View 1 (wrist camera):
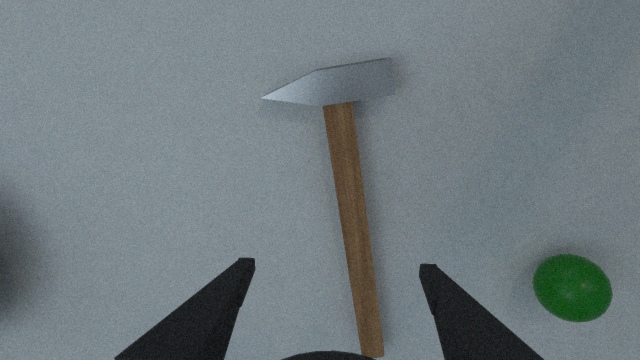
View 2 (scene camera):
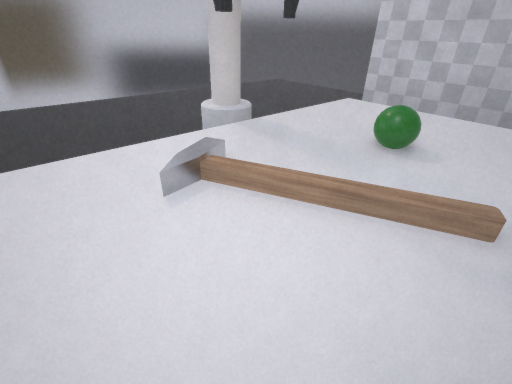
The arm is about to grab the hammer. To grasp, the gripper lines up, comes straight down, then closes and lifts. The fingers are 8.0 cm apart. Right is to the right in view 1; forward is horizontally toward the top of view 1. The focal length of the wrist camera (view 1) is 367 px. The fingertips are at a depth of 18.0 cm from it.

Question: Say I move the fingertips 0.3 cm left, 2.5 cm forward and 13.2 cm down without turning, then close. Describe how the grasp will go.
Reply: It's held firmly, and lifts cleanly.

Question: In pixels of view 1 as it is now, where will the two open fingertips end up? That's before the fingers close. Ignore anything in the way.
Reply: (285, 144) and (385, 146)

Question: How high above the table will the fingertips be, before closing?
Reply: 0.9 cm

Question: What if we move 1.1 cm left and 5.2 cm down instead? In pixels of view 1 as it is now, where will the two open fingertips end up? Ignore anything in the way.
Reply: (255, 216) and (384, 220)

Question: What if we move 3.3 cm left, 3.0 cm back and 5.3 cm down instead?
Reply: (226, 255) and (347, 259)
